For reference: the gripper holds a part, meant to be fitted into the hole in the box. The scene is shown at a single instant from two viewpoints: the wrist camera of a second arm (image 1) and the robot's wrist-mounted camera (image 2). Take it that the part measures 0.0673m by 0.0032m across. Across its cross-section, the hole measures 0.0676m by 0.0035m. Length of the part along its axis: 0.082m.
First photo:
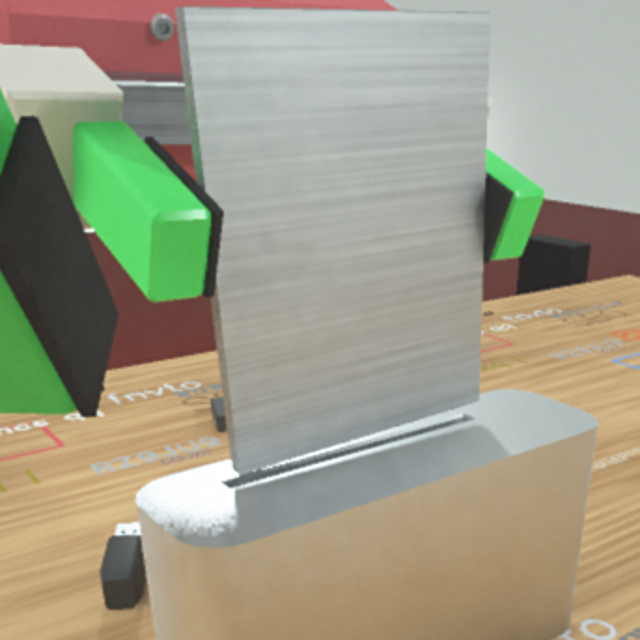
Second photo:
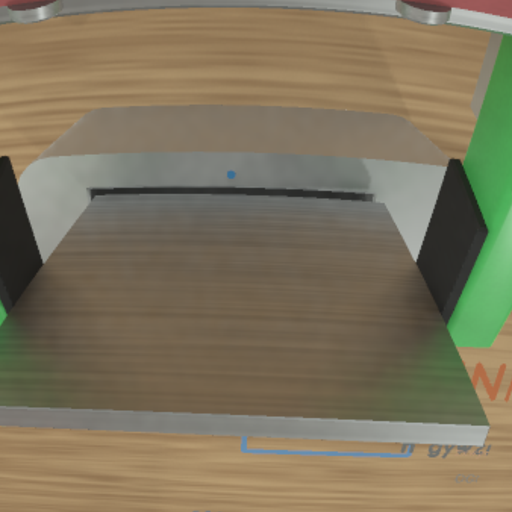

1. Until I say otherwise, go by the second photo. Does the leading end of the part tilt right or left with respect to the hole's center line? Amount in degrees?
2° right
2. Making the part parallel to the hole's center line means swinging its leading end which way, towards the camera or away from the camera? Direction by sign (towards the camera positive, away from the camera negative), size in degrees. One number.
1
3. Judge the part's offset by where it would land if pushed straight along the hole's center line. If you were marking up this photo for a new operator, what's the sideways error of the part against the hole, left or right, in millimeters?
Right, 2 mm
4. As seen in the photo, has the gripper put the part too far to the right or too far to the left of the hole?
It has put it too far to the right.
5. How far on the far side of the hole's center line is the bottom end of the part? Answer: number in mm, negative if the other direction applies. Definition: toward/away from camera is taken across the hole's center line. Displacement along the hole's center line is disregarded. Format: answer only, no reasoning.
0
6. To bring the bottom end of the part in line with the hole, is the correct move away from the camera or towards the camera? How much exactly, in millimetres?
0 mm
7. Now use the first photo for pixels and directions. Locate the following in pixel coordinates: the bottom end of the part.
[366, 433]
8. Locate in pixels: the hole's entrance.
[358, 447]
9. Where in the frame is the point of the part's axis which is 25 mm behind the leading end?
[361, 323]
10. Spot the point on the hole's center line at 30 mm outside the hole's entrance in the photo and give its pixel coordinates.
[357, 315]
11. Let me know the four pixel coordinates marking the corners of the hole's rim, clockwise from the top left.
[222, 481], [463, 414], [472, 418], [230, 487]
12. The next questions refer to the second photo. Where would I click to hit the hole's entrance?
[231, 195]
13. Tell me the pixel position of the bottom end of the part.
[239, 201]
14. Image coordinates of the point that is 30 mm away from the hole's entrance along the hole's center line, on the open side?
[227, 245]
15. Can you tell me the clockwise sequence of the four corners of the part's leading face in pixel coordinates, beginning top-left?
[96, 195], [384, 202], [382, 215], [97, 207]
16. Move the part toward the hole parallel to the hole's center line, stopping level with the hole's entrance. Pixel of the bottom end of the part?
[239, 196]
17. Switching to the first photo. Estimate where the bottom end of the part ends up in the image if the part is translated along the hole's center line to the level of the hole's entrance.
[366, 445]
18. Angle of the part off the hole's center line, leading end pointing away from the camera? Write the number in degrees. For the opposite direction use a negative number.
0
